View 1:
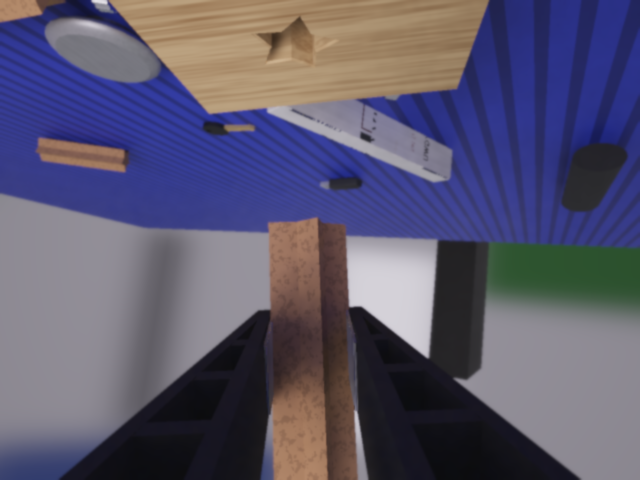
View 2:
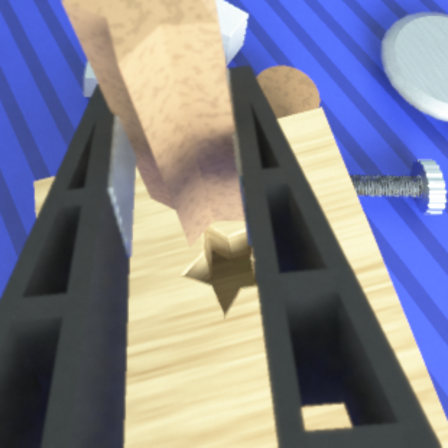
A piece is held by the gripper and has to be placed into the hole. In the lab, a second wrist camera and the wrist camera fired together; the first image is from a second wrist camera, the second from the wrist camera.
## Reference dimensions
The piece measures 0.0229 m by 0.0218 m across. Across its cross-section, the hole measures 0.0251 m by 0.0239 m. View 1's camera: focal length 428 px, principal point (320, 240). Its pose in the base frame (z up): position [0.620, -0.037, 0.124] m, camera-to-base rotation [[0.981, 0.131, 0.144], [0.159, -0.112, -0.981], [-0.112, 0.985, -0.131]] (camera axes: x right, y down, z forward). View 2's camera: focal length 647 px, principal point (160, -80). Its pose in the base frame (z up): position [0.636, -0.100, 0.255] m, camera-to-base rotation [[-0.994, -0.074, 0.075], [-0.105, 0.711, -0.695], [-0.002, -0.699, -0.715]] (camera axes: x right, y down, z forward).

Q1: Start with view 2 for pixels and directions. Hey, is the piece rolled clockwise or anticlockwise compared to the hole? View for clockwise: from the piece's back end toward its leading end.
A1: Clockwise
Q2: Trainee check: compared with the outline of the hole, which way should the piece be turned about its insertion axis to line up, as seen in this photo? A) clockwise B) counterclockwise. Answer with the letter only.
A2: B
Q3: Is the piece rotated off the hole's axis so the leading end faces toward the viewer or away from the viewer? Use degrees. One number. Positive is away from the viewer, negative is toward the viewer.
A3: 0
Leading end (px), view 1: (304, 225)
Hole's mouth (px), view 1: (294, 45)
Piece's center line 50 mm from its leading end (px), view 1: (310, 404)
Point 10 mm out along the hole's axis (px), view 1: (295, 75)
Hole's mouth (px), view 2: (226, 263)
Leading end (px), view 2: (202, 193)
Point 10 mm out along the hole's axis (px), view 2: (224, 253)
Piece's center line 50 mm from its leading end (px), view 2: (172, 88)
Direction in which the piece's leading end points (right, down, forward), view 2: [0.15, 0.67, 0.73]
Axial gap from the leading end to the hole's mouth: 57.4 mm
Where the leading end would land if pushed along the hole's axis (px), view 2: (222, 263)
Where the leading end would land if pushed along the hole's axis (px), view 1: (298, 45)
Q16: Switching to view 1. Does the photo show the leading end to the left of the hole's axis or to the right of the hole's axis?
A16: Right
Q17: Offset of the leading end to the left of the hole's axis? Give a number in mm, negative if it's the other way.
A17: -1.3
